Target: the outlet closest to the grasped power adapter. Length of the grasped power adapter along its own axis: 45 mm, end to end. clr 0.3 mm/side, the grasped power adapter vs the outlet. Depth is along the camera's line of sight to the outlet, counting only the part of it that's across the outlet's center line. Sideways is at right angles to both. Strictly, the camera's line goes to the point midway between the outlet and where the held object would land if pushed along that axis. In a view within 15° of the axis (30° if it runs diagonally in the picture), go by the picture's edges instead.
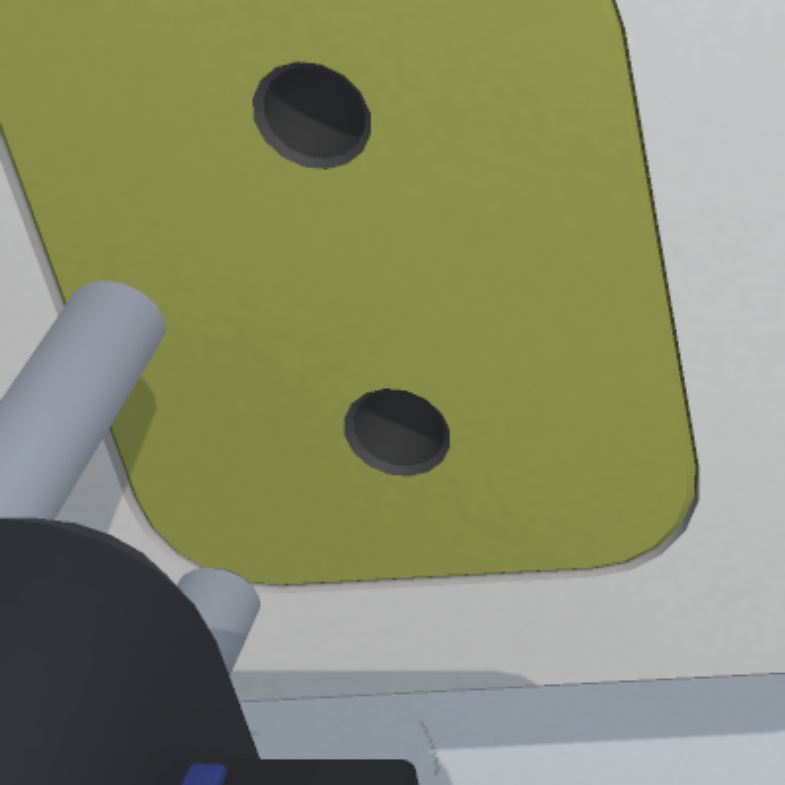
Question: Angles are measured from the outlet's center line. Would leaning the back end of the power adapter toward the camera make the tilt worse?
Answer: No
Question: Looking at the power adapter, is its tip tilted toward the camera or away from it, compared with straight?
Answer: toward
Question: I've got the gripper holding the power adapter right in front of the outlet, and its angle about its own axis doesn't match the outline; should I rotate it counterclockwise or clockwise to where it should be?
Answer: Rotate it 4° counterclockwise.
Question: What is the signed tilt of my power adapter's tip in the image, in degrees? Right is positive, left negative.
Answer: -3°
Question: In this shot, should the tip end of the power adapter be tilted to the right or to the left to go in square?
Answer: It should be tilted to the right.
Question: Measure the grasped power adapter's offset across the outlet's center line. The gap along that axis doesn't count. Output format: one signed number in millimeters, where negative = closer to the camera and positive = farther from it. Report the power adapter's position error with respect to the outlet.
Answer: 9.9
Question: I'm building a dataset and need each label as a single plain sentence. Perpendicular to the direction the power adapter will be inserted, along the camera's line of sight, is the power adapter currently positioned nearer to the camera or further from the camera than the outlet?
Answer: It is positioned further from the camera.
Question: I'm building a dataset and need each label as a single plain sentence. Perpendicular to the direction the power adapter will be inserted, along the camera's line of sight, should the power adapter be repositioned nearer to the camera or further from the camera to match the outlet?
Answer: It should be repositioned nearer to the camera.
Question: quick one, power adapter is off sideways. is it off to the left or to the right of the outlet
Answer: to the left
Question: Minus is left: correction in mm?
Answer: 3.0 mm
